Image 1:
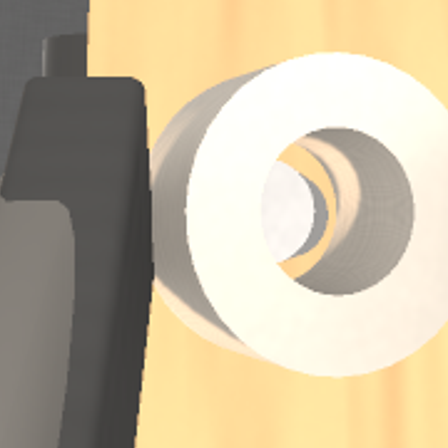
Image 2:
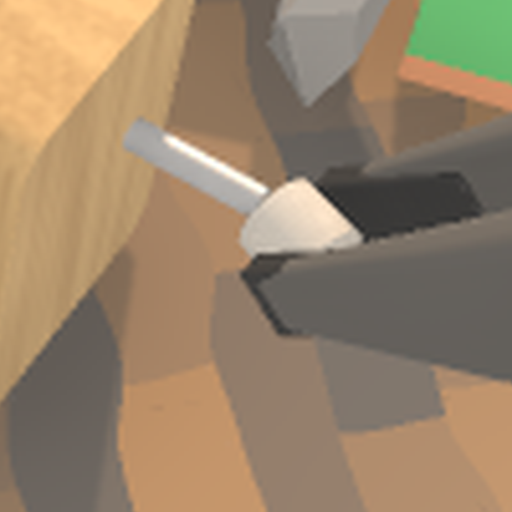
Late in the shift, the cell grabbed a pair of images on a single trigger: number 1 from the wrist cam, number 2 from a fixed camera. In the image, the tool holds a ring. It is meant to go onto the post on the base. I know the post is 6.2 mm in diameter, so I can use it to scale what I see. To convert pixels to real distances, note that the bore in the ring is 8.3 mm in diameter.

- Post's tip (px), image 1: (263, 211)
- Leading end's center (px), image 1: (269, 210)
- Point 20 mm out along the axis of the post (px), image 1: (234, 206)
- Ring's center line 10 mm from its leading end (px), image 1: (318, 210)
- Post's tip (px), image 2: (261, 203)
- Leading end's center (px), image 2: (273, 213)
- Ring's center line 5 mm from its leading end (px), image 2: (292, 232)
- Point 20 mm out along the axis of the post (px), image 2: (362, 259)
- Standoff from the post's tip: 3 mm
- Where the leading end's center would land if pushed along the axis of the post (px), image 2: (260, 205)
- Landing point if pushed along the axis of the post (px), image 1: (272, 211)

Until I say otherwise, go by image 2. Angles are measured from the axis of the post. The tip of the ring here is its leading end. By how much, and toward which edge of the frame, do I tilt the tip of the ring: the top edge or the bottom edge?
15° toward the bottom edge

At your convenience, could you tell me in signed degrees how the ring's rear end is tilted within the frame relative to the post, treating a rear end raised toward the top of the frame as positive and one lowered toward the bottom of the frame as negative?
-15°

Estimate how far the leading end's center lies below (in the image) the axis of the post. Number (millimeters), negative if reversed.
0

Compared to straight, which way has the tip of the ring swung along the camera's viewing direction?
Away from the camera

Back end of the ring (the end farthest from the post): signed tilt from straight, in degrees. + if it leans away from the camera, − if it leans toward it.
-12°

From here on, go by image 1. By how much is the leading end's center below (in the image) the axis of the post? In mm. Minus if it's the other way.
0

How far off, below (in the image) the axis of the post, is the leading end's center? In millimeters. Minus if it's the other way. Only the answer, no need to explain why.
0

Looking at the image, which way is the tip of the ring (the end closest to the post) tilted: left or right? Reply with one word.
left

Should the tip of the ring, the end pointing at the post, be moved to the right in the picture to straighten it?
Yes

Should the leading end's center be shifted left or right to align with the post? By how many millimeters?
1 mm left

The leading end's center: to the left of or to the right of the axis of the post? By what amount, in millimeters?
1 mm right
